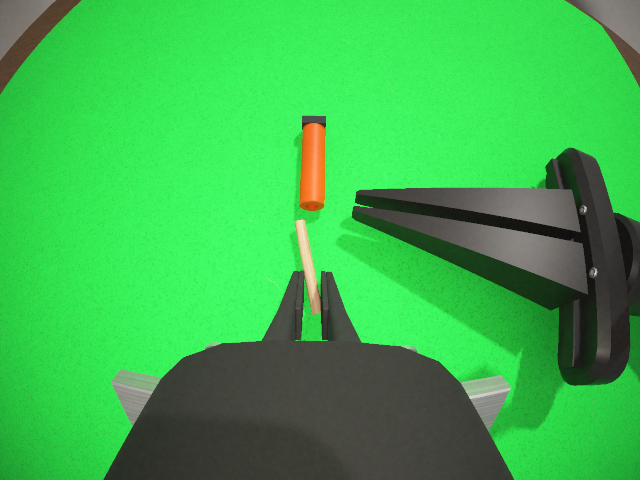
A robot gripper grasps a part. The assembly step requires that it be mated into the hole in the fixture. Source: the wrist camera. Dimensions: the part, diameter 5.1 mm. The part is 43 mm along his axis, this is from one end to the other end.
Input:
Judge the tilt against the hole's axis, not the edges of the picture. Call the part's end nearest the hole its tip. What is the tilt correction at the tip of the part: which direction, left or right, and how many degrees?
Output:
Right, 12°

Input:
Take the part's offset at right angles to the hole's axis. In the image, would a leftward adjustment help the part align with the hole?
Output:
No

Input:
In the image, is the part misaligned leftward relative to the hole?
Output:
Yes
